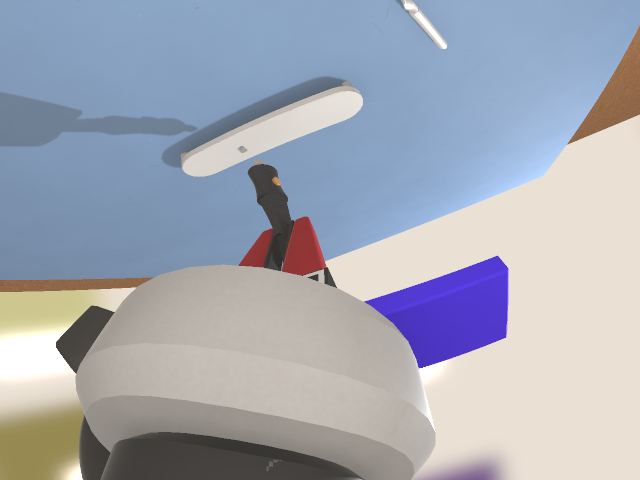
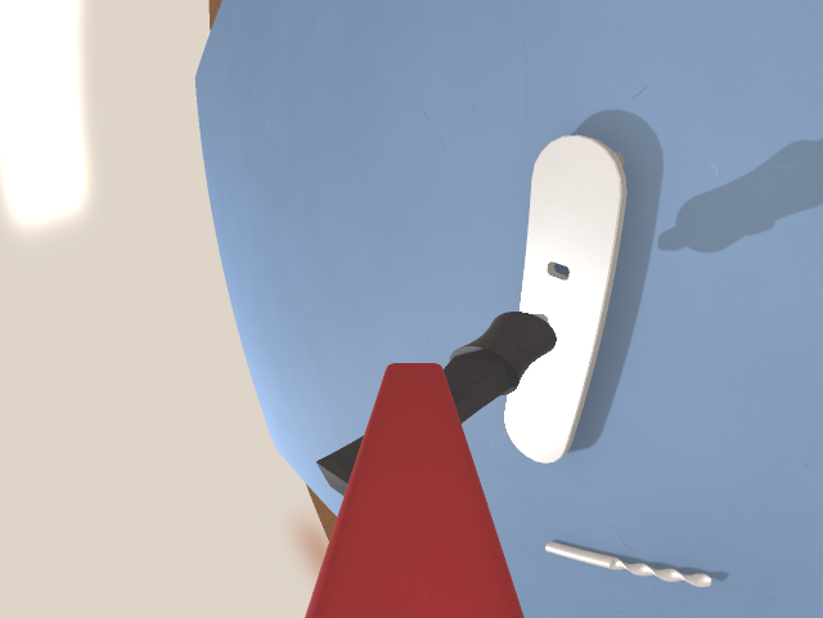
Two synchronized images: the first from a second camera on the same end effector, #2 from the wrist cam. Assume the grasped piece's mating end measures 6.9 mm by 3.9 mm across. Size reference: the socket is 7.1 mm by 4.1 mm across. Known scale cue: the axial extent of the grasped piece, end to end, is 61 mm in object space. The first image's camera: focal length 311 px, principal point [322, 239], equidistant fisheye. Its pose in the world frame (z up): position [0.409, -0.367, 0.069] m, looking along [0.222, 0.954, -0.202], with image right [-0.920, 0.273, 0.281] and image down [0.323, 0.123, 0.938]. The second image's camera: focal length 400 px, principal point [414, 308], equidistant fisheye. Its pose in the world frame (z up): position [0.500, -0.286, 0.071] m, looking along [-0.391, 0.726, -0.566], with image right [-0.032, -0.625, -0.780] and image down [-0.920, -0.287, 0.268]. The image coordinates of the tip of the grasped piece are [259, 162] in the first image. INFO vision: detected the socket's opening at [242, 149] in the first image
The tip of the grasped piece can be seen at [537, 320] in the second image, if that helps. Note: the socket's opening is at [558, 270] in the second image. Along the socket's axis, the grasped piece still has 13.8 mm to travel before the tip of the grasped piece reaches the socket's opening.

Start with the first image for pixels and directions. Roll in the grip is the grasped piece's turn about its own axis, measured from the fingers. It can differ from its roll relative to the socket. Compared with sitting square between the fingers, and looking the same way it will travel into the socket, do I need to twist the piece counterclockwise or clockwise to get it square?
clockwise
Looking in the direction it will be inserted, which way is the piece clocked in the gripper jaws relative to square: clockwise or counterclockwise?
Counterclockwise
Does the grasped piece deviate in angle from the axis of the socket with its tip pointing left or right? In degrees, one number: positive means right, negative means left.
-5
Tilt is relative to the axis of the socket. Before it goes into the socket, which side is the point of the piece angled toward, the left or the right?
It's angled toward the left.
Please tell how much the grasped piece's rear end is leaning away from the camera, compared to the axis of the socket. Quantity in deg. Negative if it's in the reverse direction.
-10
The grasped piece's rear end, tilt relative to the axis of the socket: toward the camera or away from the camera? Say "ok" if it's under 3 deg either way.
toward
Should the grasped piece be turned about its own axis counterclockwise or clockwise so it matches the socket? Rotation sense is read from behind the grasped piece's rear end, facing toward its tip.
clockwise
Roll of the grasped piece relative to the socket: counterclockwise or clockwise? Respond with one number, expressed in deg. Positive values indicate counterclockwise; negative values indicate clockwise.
18
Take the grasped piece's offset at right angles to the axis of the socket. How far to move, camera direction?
7 mm away from the camera.
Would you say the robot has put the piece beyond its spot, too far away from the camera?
No
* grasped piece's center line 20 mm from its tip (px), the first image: [270, 193]
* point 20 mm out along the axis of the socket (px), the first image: [249, 181]
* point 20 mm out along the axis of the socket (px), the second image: [513, 288]
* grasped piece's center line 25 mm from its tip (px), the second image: [478, 374]
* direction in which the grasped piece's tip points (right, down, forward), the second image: [0.68, -0.43, 0.59]
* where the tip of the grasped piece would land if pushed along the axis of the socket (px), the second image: [565, 305]
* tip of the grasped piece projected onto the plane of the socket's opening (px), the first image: [253, 140]
